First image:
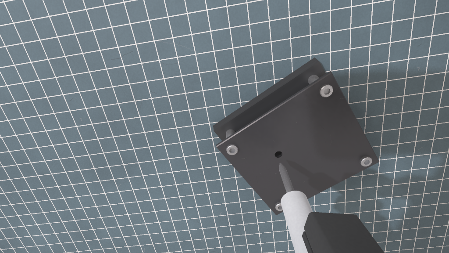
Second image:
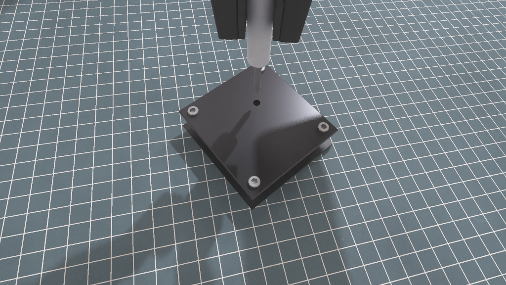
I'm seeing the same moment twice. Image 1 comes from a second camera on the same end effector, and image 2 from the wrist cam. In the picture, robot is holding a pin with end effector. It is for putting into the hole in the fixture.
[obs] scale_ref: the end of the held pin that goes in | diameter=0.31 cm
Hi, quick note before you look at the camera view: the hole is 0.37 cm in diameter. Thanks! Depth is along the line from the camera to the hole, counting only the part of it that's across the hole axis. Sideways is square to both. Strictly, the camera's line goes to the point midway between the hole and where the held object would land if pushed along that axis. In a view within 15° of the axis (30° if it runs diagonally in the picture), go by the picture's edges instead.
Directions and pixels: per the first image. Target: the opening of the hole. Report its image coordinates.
[278, 154]

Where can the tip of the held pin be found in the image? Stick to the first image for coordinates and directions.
[280, 162]

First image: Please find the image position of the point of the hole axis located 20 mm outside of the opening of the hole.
[289, 181]

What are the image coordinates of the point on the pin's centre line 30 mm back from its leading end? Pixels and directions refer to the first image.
[298, 214]

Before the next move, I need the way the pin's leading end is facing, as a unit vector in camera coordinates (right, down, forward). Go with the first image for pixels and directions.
[-0.01, -0.46, 0.89]

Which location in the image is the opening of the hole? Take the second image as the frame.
[256, 102]

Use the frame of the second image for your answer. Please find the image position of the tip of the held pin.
[257, 93]

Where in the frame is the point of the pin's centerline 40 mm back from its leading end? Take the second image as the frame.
[259, 26]

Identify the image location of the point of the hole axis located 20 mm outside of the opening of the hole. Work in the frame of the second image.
[257, 77]

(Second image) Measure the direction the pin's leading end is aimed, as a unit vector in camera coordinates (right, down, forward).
[-0.01, 0.46, 0.89]

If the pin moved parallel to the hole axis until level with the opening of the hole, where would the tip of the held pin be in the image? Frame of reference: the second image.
[256, 101]

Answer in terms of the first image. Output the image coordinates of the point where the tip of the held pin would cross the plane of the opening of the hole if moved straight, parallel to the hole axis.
[276, 154]

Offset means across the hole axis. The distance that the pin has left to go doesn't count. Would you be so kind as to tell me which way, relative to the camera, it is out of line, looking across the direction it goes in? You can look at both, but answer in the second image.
Away from the camera

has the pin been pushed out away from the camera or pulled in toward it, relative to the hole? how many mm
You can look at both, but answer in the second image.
pushed out away from the camera, 0.8 mm
